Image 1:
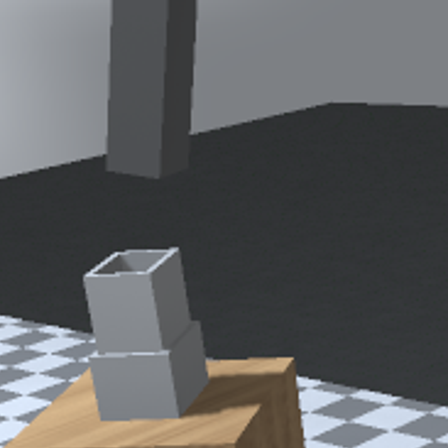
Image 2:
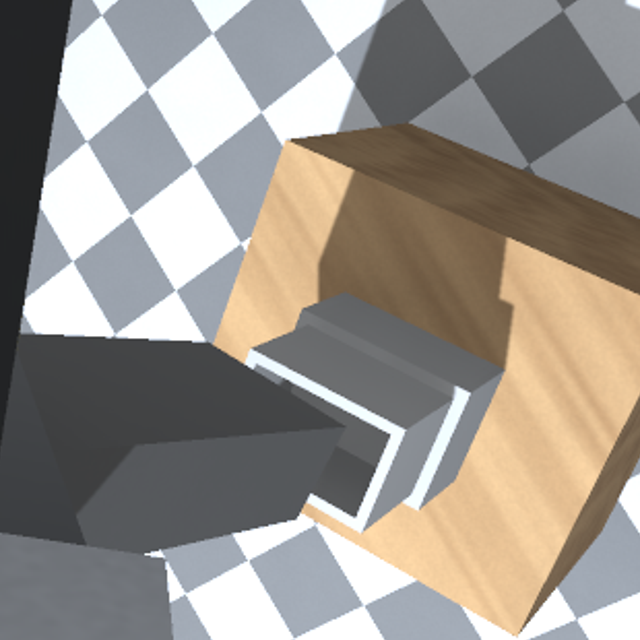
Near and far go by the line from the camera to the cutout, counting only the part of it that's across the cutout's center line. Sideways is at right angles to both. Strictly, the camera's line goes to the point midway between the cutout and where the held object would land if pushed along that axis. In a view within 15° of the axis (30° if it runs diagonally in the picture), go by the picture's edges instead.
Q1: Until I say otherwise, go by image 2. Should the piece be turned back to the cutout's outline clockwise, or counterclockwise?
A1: counterclockwise

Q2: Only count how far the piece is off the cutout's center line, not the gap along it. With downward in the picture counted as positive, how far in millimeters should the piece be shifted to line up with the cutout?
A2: +5.0 mm

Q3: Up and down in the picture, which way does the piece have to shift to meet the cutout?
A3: Down

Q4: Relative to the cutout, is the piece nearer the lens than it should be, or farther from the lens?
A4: Nearer

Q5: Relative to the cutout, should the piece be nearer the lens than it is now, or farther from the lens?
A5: Farther

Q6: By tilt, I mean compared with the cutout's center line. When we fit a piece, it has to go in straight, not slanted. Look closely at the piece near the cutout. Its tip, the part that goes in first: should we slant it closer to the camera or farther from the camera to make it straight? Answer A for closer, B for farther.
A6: A

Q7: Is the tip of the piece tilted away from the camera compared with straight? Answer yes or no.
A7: yes

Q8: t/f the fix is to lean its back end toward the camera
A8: false

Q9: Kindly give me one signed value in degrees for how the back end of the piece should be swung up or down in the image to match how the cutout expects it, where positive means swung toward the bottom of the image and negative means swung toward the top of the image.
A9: +9.5°

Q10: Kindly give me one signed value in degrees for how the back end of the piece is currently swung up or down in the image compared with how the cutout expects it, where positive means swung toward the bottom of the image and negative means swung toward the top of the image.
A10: -9.5°

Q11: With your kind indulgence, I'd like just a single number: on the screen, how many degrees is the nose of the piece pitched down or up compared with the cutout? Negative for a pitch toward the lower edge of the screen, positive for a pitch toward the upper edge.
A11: -9.5°
